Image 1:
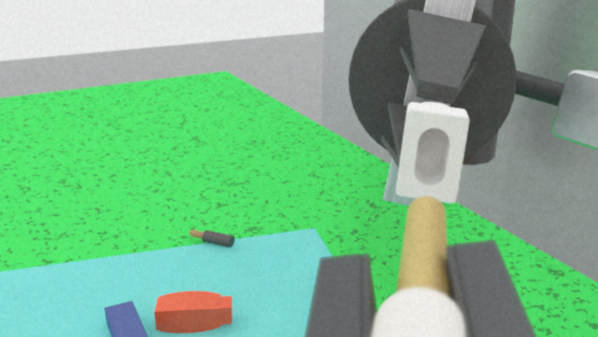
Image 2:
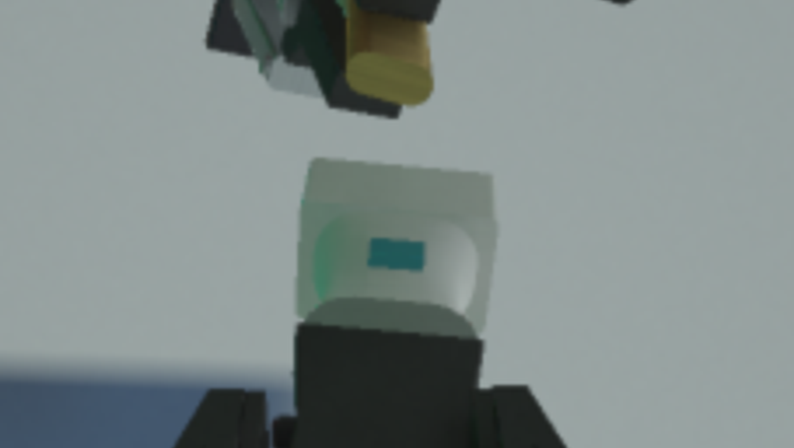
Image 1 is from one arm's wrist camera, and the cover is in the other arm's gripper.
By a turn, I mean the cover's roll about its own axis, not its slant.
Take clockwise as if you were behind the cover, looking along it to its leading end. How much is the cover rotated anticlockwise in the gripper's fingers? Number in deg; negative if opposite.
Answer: -5
